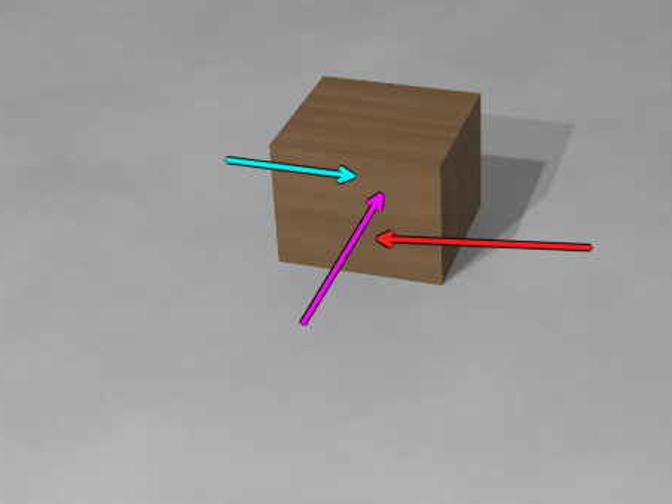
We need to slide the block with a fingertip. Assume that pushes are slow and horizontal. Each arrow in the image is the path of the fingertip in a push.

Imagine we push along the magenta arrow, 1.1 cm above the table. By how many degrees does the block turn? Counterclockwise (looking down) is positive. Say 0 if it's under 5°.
0

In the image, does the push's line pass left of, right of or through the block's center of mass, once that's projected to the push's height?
Through it

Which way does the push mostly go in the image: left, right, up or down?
up

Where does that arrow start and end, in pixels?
From [303, 322] to [380, 195]
